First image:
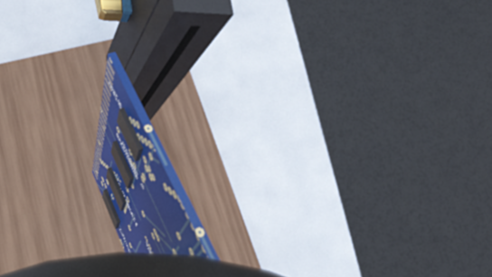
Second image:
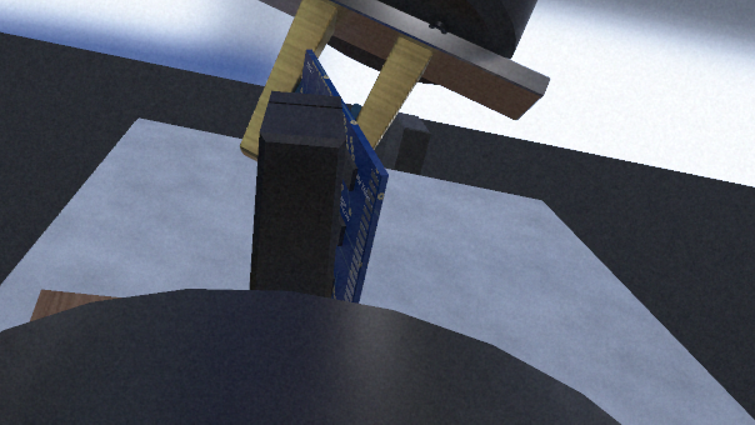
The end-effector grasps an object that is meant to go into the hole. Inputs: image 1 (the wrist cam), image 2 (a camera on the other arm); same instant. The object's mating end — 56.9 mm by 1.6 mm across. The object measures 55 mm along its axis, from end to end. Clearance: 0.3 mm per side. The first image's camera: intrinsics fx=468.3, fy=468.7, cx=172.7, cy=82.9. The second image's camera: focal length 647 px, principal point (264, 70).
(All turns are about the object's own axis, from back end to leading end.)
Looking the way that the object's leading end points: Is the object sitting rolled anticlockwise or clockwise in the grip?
clockwise
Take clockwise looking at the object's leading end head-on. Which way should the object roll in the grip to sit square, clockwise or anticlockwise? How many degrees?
14° clockwise
